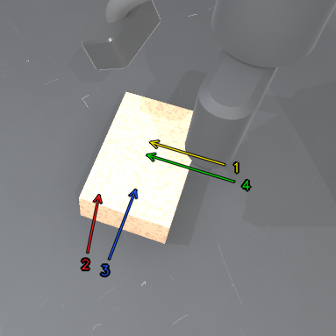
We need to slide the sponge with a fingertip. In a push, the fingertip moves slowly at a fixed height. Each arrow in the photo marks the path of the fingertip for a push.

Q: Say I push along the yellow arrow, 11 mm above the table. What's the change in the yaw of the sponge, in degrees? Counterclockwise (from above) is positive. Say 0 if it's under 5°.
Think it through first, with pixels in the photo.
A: The push goes from [224, 164] to [150, 142].
In the photo, it goes mostly left.
The center of mass is at [144, 164].
The push's line passes above the center of mass.
Pushing left, above the center of mass, turns it counterclockwise.
Answer: 25
